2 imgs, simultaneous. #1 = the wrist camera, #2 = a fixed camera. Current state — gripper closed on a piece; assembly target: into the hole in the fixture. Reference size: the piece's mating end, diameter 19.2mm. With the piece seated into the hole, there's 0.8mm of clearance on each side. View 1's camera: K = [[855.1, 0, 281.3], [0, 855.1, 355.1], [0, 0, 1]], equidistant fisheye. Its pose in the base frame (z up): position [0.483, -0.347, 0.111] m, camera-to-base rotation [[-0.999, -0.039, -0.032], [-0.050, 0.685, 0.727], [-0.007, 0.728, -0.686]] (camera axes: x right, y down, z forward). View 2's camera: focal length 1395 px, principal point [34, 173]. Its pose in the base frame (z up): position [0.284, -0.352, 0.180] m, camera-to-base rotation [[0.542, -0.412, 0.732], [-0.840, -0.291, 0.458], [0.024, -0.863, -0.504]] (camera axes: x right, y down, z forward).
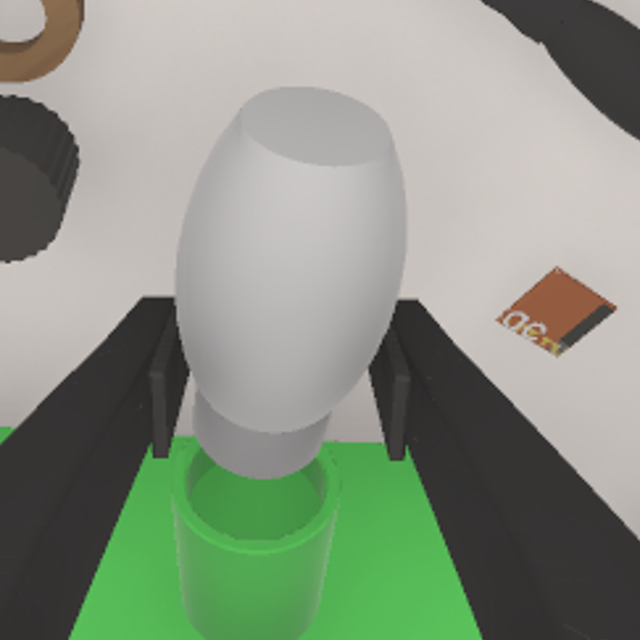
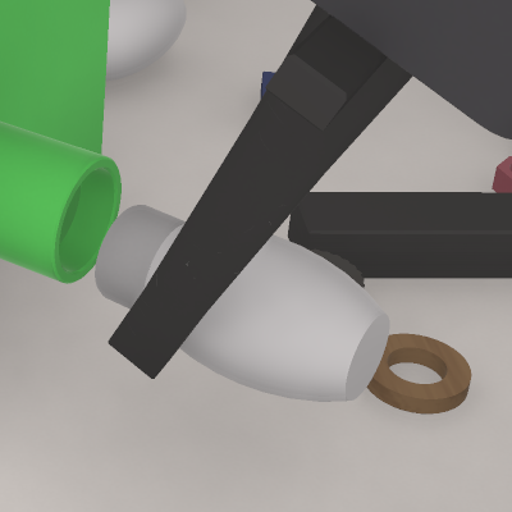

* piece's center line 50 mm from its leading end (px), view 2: [362, 354]
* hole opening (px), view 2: [89, 221]
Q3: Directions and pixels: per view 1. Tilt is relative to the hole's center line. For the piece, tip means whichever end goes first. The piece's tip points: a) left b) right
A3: a
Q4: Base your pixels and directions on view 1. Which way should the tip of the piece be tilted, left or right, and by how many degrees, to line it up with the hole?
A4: Right, 5 degrees
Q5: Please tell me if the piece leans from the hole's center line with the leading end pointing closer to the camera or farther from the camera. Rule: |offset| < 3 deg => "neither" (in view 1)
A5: neither
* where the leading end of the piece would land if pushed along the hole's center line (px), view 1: [257, 459]
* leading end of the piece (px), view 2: [123, 250]
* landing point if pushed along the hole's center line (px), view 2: [88, 237]
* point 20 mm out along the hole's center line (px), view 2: [181, 254]
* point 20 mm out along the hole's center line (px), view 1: [260, 392]
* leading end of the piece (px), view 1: [258, 427]
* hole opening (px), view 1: [256, 479]
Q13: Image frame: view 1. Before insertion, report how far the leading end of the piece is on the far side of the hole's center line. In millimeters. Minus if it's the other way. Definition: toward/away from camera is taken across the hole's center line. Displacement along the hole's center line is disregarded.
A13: 3.7
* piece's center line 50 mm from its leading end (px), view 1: [315, 132]
